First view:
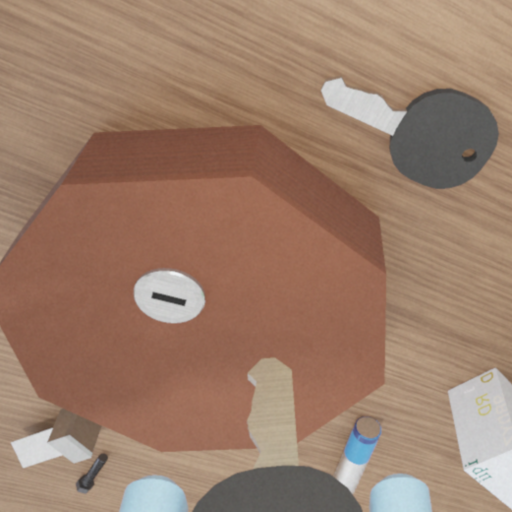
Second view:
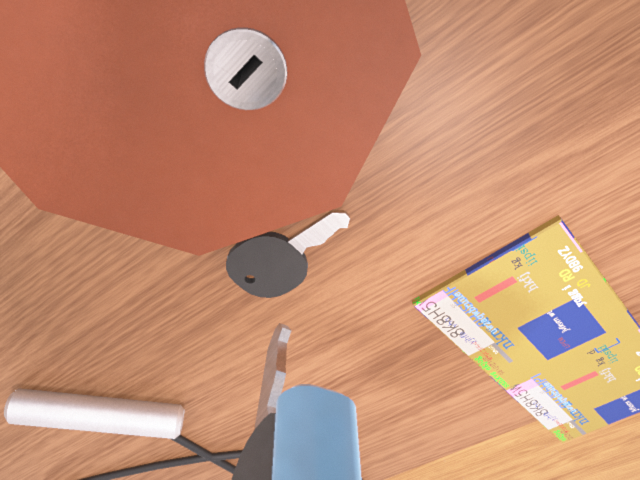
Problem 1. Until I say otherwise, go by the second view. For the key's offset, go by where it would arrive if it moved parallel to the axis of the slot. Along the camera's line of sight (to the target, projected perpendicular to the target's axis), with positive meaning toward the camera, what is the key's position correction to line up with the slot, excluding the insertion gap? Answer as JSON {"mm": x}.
{"mm": 35.4}
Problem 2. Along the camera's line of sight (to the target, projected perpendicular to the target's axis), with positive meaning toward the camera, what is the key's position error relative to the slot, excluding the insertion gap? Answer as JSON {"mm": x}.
{"mm": -35.4}
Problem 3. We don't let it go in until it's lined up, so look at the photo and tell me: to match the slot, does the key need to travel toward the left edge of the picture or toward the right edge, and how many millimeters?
Toward the left edge, 14.3 mm
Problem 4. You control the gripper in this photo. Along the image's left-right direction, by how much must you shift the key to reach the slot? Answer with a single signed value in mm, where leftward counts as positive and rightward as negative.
+14.3 mm
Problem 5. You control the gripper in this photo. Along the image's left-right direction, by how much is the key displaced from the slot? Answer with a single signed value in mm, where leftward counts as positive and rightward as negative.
-14.3 mm
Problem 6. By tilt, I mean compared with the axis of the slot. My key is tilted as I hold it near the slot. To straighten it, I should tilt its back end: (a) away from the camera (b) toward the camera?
b
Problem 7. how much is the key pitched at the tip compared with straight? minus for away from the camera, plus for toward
+5°
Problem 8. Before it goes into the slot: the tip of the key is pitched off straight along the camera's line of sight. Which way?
Toward the lens
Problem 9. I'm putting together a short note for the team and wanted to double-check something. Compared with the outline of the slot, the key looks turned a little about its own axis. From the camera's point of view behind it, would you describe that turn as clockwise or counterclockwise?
Counterclockwise
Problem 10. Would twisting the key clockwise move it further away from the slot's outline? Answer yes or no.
No
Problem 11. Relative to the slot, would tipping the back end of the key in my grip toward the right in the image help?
Yes
